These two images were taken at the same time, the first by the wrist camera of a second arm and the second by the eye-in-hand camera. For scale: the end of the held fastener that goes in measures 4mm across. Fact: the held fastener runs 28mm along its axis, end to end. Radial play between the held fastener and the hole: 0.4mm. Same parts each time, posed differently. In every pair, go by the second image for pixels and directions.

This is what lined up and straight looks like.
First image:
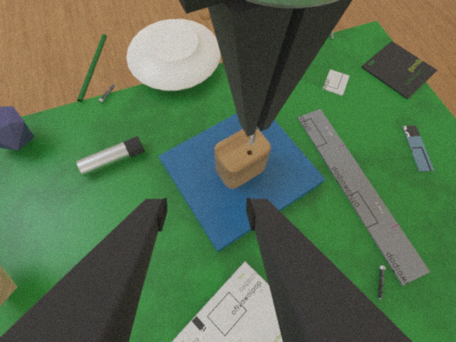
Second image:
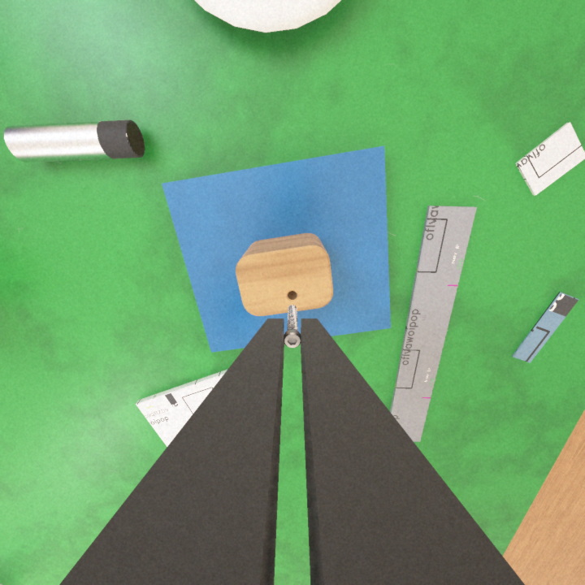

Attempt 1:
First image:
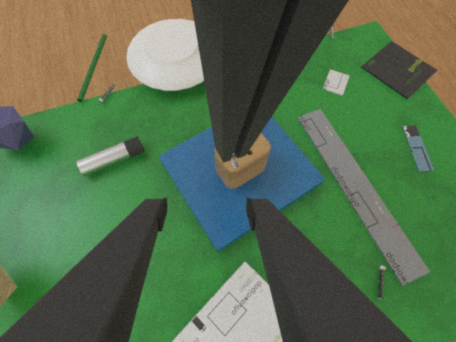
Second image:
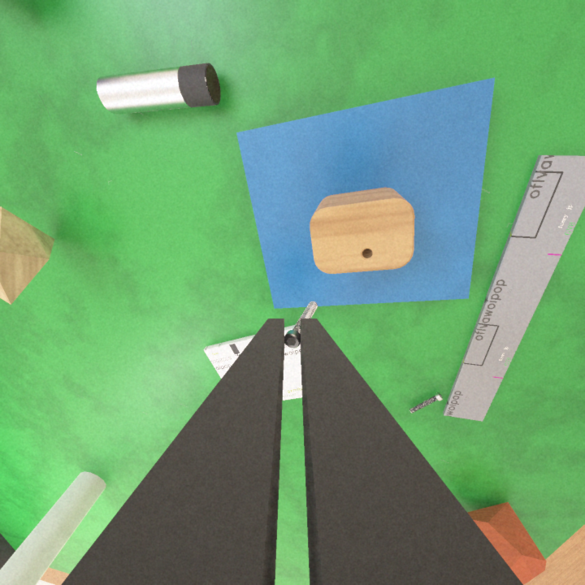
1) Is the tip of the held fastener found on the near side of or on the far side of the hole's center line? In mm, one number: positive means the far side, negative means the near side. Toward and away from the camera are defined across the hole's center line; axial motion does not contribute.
16.7
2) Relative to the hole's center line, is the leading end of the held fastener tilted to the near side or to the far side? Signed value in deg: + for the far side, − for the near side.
1
